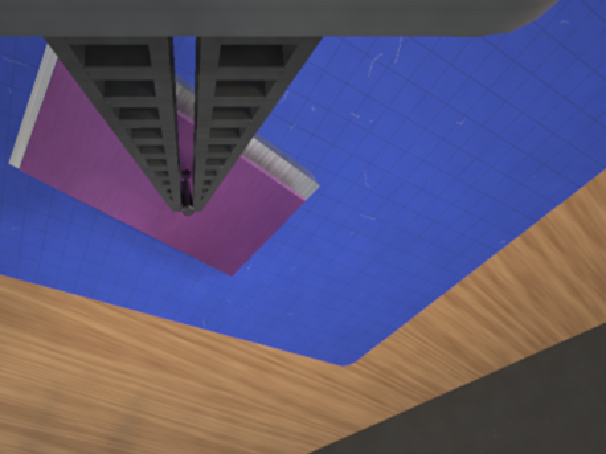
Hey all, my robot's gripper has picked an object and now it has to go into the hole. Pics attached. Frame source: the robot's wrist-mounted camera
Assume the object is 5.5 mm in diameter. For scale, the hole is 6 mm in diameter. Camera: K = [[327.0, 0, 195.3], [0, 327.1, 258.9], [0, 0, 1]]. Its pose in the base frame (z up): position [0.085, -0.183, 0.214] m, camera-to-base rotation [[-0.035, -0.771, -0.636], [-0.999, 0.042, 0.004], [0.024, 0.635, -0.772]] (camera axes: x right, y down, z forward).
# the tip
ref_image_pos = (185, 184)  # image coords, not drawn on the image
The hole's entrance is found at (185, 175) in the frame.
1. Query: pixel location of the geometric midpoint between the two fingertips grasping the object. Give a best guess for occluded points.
(186, 198)

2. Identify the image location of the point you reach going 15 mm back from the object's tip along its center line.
(186, 197)

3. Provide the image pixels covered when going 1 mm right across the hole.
1.9

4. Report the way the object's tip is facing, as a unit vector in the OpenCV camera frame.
[-0.08, -0.62, 0.78]

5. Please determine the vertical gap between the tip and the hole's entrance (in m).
0.0012

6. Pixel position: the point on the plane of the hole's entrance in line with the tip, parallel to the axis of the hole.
(185, 183)

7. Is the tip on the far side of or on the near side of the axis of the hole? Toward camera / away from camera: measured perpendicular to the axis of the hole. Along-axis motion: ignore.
far side

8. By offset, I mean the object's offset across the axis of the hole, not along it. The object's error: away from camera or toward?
Away from the camera.

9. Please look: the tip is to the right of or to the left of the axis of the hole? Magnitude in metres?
0.0003 m left

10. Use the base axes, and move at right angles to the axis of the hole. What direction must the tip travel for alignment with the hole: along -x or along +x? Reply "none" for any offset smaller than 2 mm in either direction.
+x

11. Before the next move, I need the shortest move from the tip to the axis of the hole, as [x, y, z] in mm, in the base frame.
[4.5, -0.6, 0.0]

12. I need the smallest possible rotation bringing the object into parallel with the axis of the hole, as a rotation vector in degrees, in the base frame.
[-3, -1, 0]

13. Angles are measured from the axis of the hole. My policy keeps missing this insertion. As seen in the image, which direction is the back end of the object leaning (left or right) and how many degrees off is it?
Right, 3 degrees
